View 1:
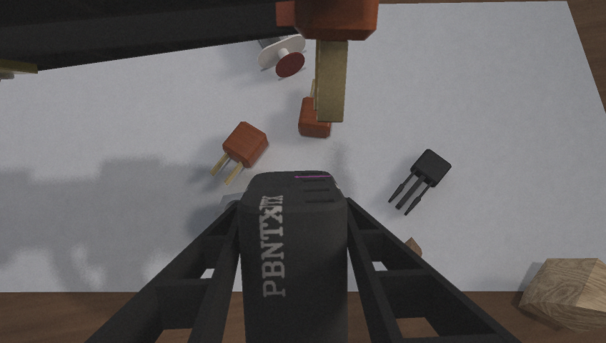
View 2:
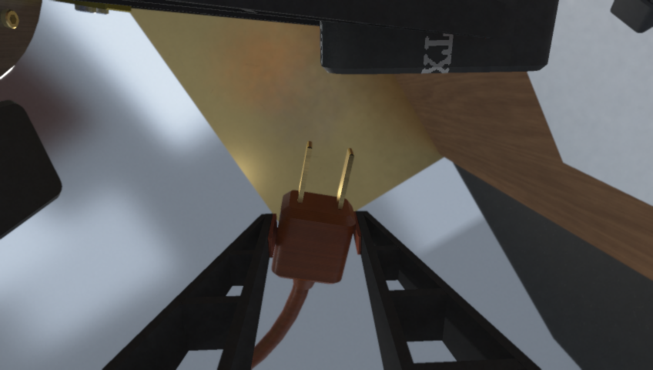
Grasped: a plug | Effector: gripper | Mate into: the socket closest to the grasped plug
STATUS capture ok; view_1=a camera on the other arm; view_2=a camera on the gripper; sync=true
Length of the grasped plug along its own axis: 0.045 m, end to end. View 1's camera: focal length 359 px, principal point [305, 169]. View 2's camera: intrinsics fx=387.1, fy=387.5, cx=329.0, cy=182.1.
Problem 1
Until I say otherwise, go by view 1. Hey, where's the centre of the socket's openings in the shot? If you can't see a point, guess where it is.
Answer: [317, 195]

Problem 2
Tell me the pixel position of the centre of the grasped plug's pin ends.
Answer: [327, 115]

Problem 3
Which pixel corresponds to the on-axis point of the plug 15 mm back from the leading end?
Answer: [330, 55]

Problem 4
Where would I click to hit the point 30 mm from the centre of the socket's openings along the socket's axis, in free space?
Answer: [315, 91]

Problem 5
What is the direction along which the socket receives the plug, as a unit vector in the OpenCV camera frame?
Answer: [0.03, 0.98, 0.18]

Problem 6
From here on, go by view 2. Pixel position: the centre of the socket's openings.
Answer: [363, 66]

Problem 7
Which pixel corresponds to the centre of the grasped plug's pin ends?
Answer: [330, 147]

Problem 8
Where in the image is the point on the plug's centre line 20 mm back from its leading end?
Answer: [318, 205]

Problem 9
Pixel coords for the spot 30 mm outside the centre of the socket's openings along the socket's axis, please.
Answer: [361, 169]

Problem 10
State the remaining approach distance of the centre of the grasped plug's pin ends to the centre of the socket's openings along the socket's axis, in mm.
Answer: 23.4 mm

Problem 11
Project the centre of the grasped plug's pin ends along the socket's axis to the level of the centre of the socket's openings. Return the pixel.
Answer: [329, 66]

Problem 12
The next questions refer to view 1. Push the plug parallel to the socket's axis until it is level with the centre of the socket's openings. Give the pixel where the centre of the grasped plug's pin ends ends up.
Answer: [328, 203]

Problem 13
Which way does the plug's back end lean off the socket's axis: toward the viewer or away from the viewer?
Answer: Toward

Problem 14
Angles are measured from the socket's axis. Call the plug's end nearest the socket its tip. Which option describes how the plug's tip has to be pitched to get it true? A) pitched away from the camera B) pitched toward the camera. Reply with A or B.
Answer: B

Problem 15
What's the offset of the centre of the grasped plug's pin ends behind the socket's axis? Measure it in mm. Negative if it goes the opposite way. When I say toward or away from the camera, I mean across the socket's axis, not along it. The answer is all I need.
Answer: -9.1

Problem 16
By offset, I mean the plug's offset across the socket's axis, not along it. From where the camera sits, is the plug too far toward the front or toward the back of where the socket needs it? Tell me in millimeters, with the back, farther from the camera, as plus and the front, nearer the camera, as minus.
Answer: -9.1 mm

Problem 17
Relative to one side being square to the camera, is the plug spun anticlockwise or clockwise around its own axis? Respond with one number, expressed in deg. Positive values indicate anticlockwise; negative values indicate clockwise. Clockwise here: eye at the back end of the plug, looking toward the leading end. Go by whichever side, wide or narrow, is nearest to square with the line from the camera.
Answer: 6.0

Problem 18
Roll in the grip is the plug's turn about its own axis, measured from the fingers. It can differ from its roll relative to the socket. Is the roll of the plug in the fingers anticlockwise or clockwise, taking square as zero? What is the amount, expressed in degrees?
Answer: Anticlockwise, 0.3 degrees

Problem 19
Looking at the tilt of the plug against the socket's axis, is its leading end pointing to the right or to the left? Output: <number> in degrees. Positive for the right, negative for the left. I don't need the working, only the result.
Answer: -3.5

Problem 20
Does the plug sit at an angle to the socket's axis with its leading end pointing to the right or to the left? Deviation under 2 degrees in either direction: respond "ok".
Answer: Left

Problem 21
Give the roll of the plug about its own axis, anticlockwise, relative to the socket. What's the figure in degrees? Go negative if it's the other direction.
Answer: 0.0

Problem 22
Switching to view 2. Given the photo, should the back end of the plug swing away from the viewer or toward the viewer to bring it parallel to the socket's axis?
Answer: Toward

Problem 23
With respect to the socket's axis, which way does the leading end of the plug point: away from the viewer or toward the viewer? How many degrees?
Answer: Toward, 1.7 degrees
